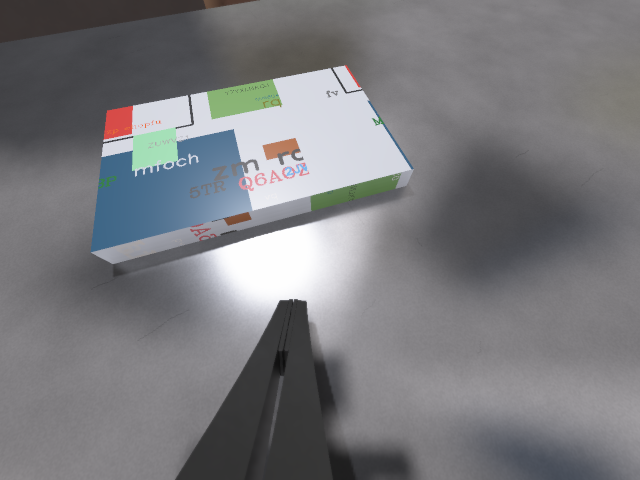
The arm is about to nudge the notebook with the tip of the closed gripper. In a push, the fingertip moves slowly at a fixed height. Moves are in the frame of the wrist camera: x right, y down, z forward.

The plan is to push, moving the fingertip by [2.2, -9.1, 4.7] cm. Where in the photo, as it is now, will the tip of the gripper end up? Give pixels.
[344, 116]

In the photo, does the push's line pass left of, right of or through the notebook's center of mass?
Right of it

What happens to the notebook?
It slides, and turns counterclockwise by about 30° (seen from above).
